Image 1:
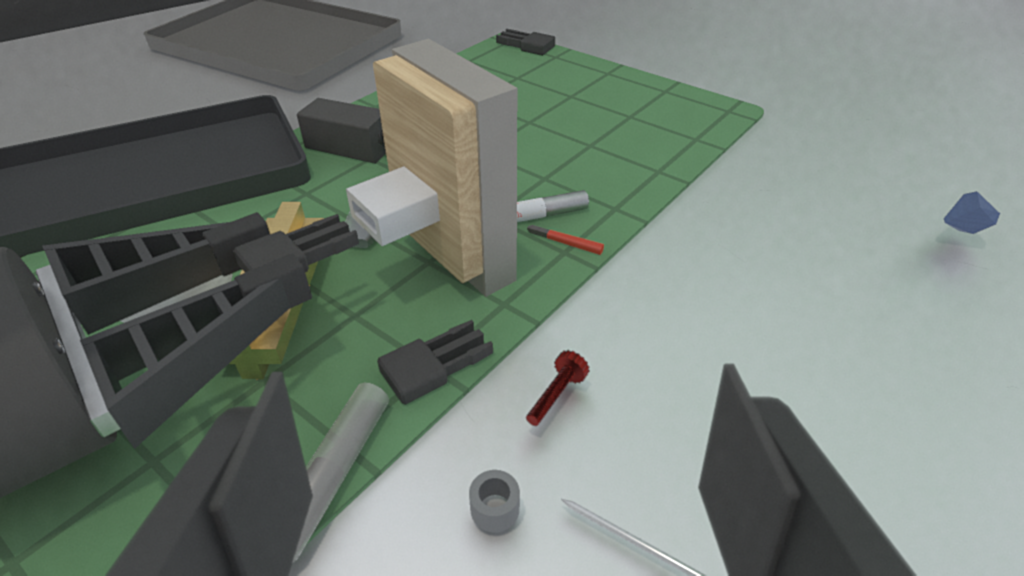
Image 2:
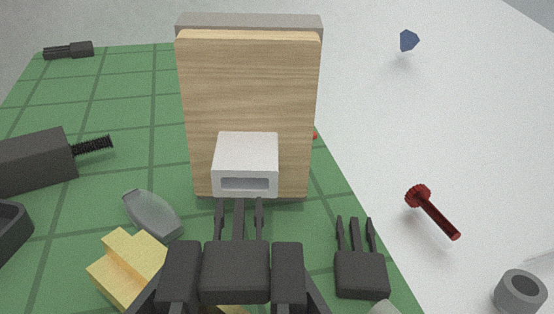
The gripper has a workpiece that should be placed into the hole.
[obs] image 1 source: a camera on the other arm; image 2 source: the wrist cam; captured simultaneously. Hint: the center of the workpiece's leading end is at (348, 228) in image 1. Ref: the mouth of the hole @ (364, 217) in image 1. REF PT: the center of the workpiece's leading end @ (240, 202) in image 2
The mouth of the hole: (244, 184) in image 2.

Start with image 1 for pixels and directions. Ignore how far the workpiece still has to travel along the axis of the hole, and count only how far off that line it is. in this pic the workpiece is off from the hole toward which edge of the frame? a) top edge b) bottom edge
b
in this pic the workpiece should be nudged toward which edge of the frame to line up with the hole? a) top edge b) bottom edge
a
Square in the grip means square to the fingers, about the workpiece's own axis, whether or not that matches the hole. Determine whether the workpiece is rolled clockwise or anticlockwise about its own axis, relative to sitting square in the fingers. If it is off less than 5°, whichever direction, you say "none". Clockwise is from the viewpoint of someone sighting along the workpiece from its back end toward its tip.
none
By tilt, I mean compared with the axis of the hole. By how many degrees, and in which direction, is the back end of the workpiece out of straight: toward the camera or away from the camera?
2°, toward the camera
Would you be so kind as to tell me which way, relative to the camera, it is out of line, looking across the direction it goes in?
Away from the camera
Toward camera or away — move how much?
3.4 mm toward the camera.
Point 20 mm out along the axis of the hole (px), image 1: (320, 235)
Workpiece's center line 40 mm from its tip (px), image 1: (257, 265)
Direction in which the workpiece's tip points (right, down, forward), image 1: [0.77, -0.41, 0.49]
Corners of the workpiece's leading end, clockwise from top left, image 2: (218, 197), (261, 196), (261, 208), (219, 209)
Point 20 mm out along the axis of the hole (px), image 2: (241, 219)
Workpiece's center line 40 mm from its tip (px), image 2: (234, 285)
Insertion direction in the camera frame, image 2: [0.01, -0.61, 0.79]
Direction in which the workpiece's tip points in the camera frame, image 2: [-0.02, -0.58, 0.81]
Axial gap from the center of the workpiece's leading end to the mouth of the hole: 7.4 mm
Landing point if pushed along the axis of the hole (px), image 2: (241, 190)
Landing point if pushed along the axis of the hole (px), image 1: (363, 222)
